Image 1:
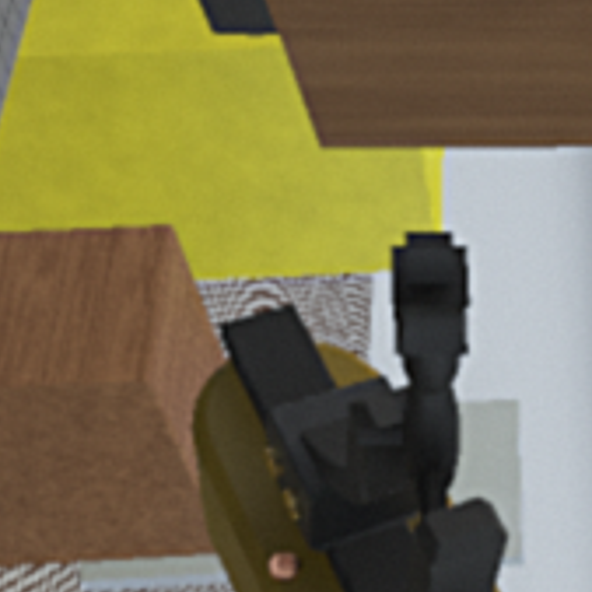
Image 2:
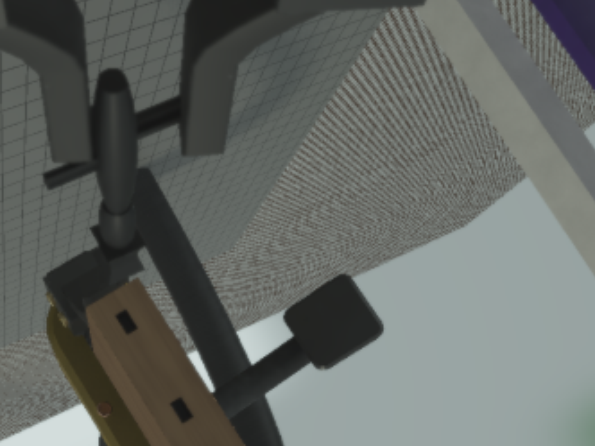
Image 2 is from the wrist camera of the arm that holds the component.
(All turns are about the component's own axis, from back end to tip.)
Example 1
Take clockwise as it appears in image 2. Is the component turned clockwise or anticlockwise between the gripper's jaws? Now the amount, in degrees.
Anticlockwise, 23°

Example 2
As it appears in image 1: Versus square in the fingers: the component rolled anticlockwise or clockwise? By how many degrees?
Clockwise, 23°

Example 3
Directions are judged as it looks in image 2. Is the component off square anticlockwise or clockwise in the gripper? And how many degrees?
Anticlockwise, 23°
